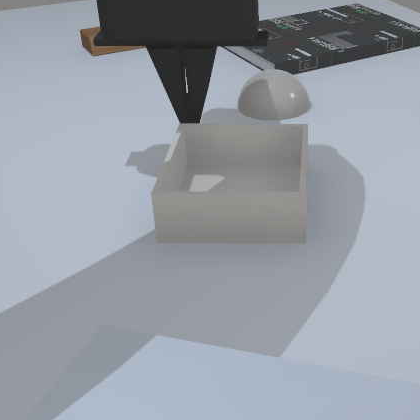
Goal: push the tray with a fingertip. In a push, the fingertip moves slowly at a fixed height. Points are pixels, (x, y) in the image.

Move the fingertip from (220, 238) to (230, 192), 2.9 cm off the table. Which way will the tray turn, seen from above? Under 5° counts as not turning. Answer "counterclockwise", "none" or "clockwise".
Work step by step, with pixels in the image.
In the image, it goes mostly up.
The center of mass is at (238, 185). Projected to the push's height, it's at (237, 167).
The push's line passes through the center of mass.
Pushing up, through the center of mass, slides it with almost no turn.
Answer: none
